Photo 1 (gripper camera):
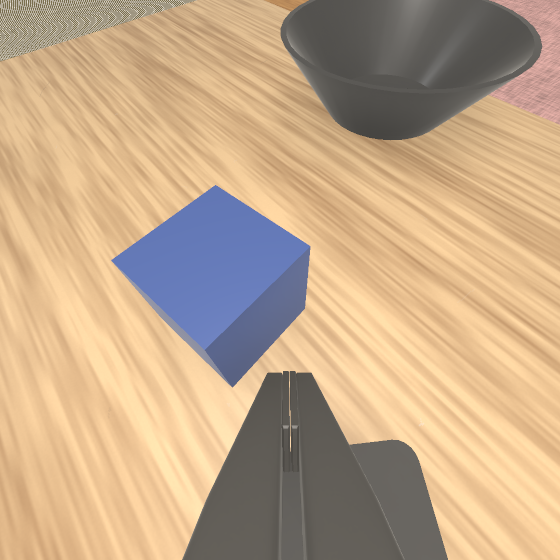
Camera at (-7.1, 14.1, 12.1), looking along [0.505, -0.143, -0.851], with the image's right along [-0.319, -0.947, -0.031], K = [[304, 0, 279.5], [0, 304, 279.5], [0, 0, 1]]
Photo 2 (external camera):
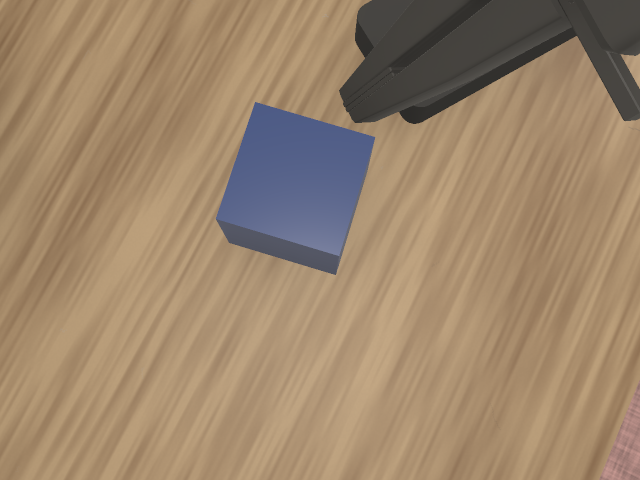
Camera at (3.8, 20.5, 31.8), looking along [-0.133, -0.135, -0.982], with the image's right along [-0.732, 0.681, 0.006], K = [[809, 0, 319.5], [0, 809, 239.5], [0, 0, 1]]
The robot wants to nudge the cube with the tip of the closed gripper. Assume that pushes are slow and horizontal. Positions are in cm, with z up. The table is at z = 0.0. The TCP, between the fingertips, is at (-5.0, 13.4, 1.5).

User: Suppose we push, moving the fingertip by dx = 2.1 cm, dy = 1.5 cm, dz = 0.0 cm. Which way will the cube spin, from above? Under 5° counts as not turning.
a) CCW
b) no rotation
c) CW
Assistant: c

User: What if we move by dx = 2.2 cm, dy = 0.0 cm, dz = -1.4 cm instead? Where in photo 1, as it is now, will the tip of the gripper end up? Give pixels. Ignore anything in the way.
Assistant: (272, 345)

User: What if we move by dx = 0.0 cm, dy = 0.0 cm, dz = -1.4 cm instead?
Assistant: (289, 397)
